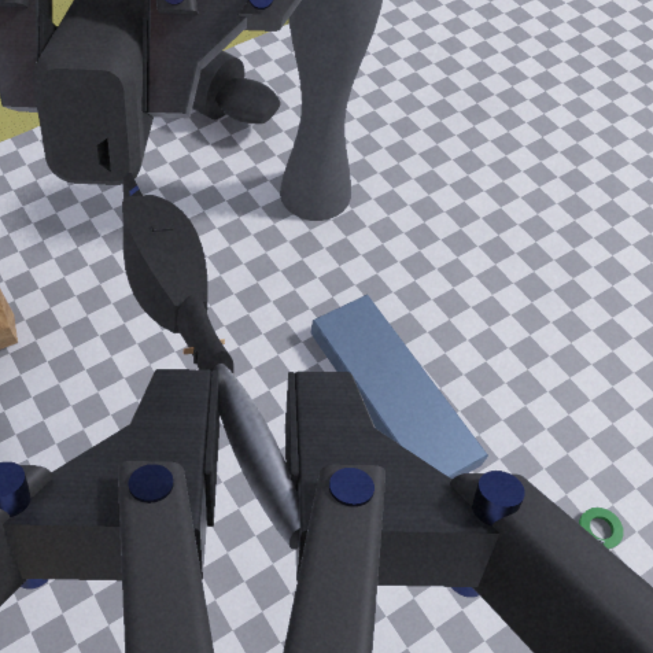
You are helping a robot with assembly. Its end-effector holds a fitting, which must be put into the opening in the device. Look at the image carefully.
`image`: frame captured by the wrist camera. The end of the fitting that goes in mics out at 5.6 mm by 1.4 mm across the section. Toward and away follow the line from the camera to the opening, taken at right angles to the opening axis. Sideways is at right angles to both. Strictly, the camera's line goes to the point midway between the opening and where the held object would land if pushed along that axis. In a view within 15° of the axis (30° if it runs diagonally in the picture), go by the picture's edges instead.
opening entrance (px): (103, 155)
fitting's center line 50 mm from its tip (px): (212, 361)
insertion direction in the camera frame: [0.02, -0.67, 0.74]
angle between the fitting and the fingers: 21 degrees
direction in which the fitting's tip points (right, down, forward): [-0.35, -0.62, 0.70]
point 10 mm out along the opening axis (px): (94, 183)
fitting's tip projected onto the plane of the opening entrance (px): (128, 175)
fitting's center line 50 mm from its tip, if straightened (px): (71, 379)
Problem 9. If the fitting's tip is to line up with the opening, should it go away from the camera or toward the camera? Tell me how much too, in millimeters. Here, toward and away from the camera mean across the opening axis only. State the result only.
toward, 2.2 mm
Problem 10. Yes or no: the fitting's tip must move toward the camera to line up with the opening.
yes
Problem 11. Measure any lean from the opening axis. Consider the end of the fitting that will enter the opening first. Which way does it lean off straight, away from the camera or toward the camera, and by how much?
Away from the camera, 8°
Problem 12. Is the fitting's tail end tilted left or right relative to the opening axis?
right
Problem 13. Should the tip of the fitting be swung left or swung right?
It should be swung right.
